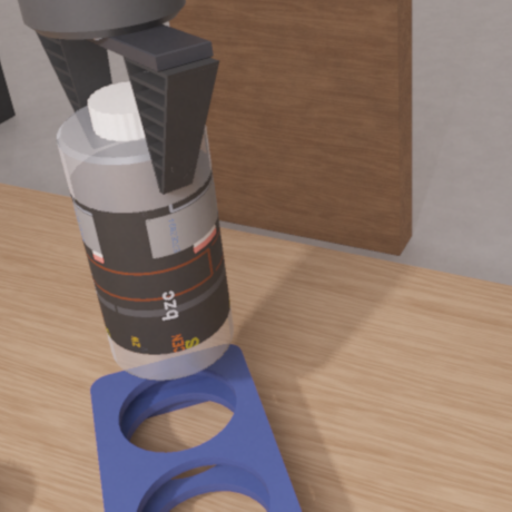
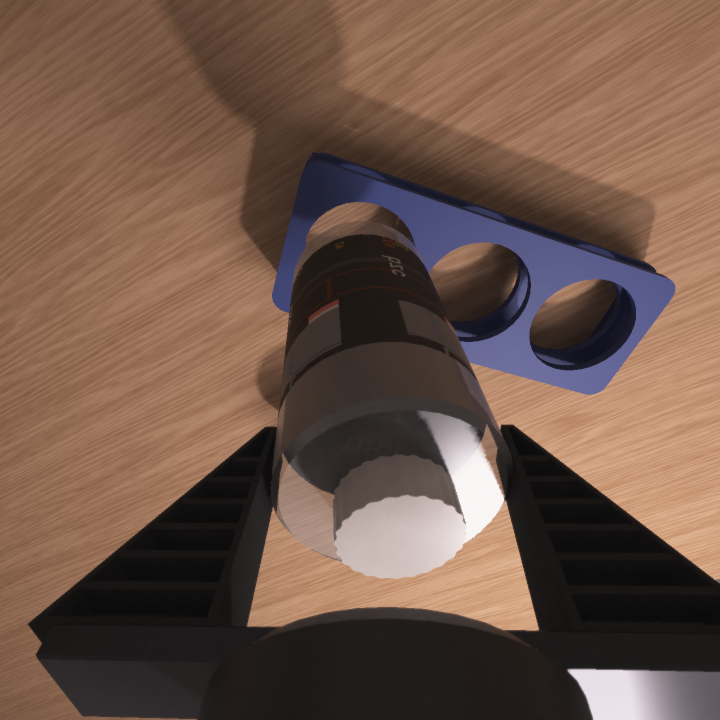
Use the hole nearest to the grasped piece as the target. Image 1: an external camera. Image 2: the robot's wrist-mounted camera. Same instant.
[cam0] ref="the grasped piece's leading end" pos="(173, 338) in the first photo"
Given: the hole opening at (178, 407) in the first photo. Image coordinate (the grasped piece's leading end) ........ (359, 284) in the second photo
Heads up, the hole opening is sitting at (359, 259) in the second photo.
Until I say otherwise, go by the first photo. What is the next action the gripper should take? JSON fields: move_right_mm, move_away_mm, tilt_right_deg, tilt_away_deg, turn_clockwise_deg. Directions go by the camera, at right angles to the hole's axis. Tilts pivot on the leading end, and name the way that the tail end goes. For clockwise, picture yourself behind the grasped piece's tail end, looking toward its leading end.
{"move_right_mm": -5.1, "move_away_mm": -2.1, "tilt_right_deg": 0, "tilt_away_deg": 3, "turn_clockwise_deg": 0}
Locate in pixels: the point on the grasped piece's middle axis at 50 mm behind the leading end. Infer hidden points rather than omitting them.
(158, 261)
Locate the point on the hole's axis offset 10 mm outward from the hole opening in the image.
(175, 393)
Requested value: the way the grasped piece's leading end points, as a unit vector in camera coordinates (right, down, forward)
[0.01, 0.82, 0.57]
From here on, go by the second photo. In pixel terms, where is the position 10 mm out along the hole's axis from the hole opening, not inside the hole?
(359, 267)
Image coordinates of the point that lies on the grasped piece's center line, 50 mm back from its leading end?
(368, 341)
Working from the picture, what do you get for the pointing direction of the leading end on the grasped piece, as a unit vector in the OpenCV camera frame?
[-0.07, -0.56, 0.83]
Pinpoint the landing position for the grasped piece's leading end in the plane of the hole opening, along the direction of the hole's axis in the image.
(358, 250)
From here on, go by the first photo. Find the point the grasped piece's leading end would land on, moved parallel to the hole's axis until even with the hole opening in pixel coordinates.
(186, 402)
